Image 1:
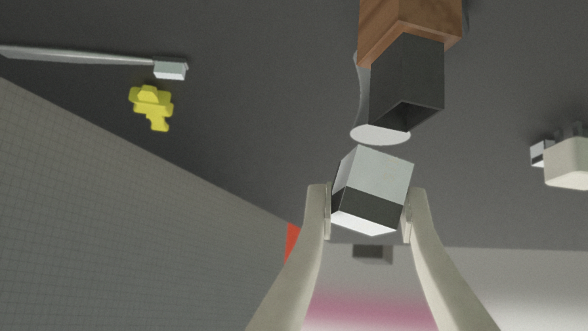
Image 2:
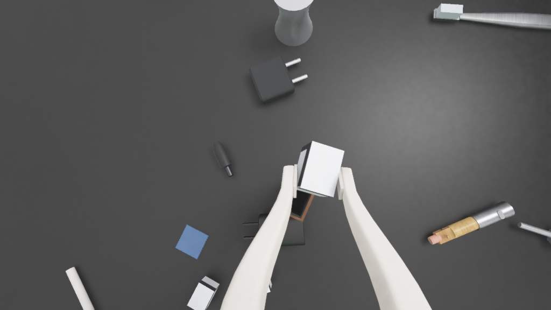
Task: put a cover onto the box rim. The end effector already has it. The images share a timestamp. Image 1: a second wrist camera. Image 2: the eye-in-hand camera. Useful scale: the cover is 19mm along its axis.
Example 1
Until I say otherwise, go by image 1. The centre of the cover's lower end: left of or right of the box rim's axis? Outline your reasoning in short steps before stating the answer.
Leading end at (374, 162), box rim at (404, 117)
Gap along the axis ≈ 8.2 mm
Pushed straight on, it lands at (375, 136)
Its miss has a component of 28.3 px left
Scale that way ≈ 3.59 px/mm
Offset = 28.3 / 3.59 = 7.9 mm
=> Left
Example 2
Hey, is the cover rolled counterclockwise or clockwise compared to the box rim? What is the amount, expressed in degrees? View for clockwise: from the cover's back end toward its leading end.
Counterclockwise, 9 degrees
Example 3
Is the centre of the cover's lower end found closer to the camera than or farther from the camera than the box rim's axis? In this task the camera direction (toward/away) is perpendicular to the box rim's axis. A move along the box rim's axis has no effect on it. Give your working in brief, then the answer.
Leading end at (374, 162), box rim at (404, 117)
Gap along the axis ≈ 8.2 mm
Pushed straight on, it lands at (375, 136)
Its miss has a component of 19.2 px farther from the camera
Scale that way ≈ 1.34 px/mm
Offset = 19.2 / 1.34 = 14.3 mm
=> Farther
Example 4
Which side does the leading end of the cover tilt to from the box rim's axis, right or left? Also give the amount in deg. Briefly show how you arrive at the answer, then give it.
Leading end at (374, 162)
10 mm back along its center line: (365, 193)
If it were straight, that would be at (372, 195)
The difference has a component of 7.7 px left
At about 3.5 px/mm, that's 7.7 / 3.5 = 2.2 mm
Its back end leans asin(2.2 / 10) = 13° that way, so its leading end points right
=> Right, 13 degrees
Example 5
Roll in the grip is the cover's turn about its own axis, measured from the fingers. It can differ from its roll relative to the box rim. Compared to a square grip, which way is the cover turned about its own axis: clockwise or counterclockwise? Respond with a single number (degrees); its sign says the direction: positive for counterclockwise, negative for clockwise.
-13
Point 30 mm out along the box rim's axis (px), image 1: (401, 228)
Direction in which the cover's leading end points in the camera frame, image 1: [0.30, -0.92, 0.24]
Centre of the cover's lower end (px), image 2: (310, 171)
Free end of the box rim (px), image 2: (297, 198)
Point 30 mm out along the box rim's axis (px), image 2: (299, 201)
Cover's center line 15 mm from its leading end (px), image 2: (319, 169)
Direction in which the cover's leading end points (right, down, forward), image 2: [-0.16, 0.13, 0.98]
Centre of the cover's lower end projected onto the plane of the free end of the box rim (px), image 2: (309, 172)
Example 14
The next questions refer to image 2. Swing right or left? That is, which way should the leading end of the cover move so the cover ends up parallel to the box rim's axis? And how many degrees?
Right, 13 degrees
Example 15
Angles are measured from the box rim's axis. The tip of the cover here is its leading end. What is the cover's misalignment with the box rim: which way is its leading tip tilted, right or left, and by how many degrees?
Left, 13 degrees
